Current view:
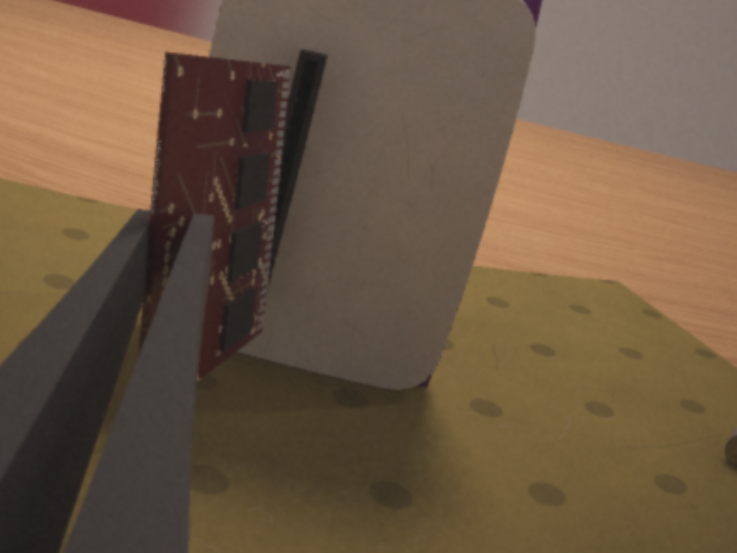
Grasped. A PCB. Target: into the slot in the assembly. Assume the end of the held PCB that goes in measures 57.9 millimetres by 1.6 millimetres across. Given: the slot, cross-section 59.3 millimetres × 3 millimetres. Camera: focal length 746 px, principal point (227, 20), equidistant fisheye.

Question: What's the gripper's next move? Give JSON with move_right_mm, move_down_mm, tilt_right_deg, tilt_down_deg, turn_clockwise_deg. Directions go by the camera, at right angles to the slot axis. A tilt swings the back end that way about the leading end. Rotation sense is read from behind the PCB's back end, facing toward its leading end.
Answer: {"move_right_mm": -0.3, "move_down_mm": 0.1, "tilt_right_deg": 13, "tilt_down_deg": 6, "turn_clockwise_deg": 9}
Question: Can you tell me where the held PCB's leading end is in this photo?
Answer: (273, 202)
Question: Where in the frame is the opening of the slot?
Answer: (281, 183)
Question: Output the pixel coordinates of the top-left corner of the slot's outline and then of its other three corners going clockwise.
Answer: (305, 58), (318, 62), (257, 297), (245, 293)
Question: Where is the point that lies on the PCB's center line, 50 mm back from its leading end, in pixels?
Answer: (157, 245)
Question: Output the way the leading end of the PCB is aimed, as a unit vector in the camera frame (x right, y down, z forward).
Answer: [0.40, 0.09, 0.91]
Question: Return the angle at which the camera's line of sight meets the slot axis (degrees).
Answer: 15°
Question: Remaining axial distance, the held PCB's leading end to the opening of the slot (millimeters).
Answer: Hard to tell from nearly end-on: roughly 6 to 24 mm. A side view would help.
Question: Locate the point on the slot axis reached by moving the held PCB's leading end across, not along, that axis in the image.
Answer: (271, 203)
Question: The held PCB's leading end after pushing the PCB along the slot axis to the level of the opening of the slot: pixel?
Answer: (282, 182)
